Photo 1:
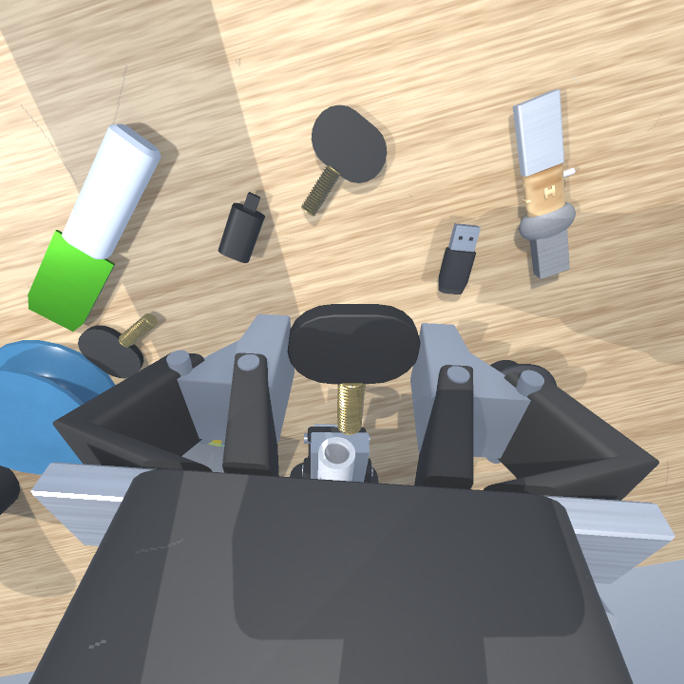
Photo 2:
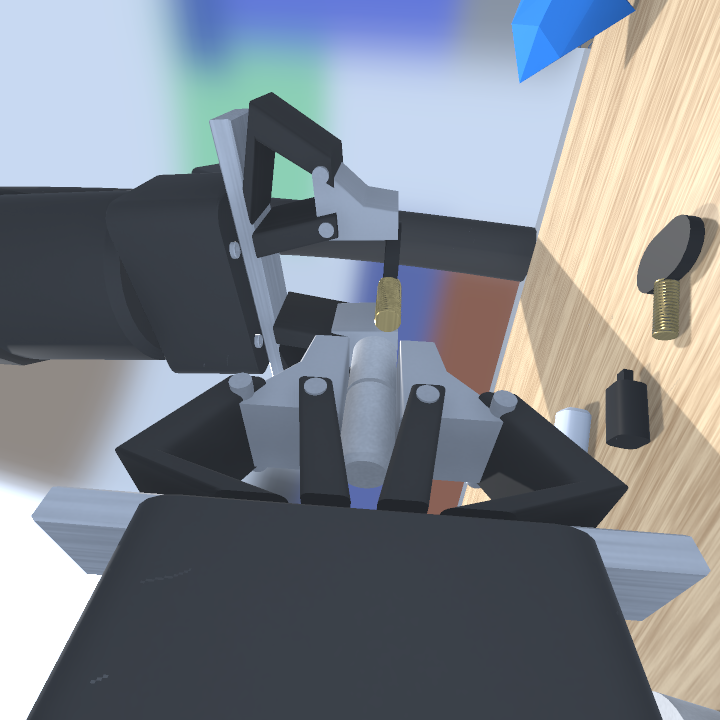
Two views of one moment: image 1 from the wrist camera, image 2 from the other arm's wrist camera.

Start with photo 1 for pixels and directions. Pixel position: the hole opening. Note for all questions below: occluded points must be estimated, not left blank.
(337, 452)
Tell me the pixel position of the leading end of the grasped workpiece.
(349, 425)
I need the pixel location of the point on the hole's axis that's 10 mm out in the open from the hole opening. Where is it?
(338, 434)
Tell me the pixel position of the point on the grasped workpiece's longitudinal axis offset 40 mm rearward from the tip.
(354, 326)
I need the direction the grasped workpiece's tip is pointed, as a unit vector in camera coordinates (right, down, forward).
[-0.02, 0.76, 0.66]
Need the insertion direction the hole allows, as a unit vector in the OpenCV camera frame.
[-0.05, 0.75, 0.65]
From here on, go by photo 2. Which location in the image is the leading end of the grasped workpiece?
(387, 321)
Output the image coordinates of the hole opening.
(374, 353)
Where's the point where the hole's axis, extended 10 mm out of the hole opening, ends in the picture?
(376, 332)
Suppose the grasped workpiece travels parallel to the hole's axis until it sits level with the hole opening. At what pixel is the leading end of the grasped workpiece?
(386, 344)
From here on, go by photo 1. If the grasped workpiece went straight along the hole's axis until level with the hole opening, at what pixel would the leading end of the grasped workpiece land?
(347, 445)
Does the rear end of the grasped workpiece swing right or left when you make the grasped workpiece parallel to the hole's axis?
Right
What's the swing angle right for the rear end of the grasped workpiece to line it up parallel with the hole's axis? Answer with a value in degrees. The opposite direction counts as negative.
1.8
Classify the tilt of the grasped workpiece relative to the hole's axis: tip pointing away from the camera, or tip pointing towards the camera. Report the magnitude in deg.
Away, 0.2°
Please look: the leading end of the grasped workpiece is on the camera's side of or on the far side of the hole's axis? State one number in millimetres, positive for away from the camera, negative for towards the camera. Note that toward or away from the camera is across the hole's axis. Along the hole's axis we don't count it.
3
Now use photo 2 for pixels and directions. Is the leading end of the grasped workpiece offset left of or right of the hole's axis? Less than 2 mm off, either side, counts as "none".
Right
